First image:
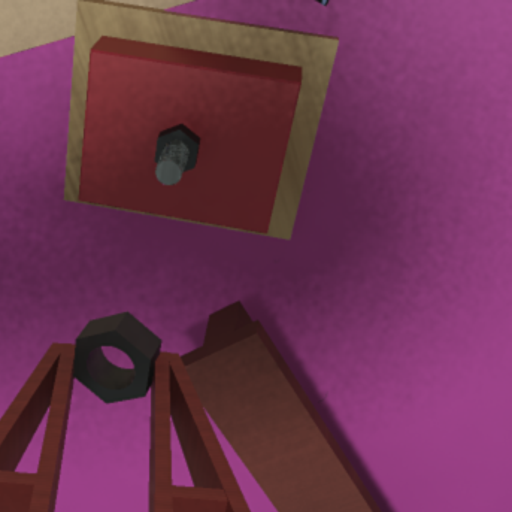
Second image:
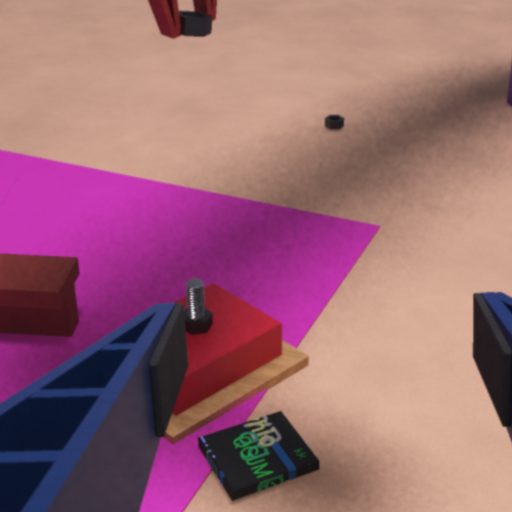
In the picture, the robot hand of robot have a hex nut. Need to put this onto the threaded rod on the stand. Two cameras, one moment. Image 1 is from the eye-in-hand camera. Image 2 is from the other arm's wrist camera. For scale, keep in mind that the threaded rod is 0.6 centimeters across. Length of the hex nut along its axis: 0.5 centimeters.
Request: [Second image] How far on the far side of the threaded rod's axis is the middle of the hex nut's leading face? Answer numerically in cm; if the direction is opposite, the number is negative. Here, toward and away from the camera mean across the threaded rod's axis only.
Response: -1.20
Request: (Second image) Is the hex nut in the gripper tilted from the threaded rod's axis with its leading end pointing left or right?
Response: left
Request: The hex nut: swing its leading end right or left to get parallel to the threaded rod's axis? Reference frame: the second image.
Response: right
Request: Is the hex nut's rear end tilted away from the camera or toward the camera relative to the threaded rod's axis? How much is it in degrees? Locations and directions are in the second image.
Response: 5.3° away
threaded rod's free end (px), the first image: [168, 173]
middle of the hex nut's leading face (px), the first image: [123, 347]
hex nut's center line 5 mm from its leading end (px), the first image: [110, 367]
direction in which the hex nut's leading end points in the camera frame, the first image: [0.33, -0.55, 0.77]
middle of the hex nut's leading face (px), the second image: [191, 33]
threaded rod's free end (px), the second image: [194, 282]
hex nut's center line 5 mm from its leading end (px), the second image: [192, 14]
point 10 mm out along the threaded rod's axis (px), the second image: [193, 257]
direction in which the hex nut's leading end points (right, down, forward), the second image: [-0.11, 0.91, 0.41]
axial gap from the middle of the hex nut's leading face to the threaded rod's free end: 8.91 cm
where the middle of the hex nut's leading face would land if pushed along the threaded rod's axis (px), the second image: [203, 301]
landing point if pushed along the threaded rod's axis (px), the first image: [200, 127]
